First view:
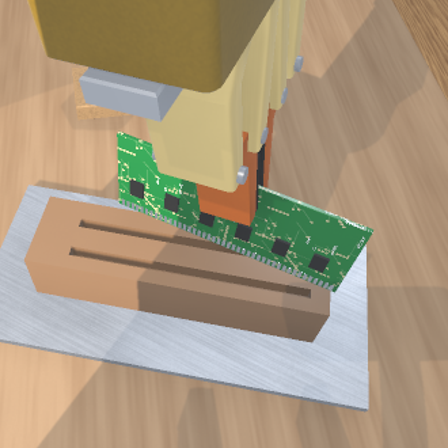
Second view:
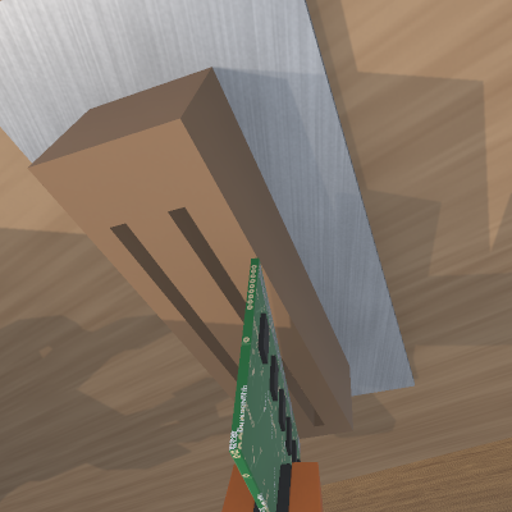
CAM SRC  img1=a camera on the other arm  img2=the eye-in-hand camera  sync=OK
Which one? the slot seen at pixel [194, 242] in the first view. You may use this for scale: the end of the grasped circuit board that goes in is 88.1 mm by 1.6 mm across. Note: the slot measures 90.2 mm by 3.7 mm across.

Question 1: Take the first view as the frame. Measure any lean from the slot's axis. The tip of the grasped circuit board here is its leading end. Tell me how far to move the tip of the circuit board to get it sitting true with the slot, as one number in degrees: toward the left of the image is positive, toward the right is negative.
-2°
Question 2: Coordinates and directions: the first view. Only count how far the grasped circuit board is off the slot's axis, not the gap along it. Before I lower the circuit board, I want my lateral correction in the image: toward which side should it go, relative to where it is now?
The left.
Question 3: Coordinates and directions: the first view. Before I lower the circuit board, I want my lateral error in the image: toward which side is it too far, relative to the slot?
The right.
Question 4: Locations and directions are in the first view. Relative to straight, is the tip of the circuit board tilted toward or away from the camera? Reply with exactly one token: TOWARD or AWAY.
TOWARD
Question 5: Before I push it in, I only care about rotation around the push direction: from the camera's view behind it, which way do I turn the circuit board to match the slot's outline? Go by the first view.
Counterclockwise
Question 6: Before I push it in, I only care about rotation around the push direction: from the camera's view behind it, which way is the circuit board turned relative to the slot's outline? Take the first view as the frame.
Clockwise
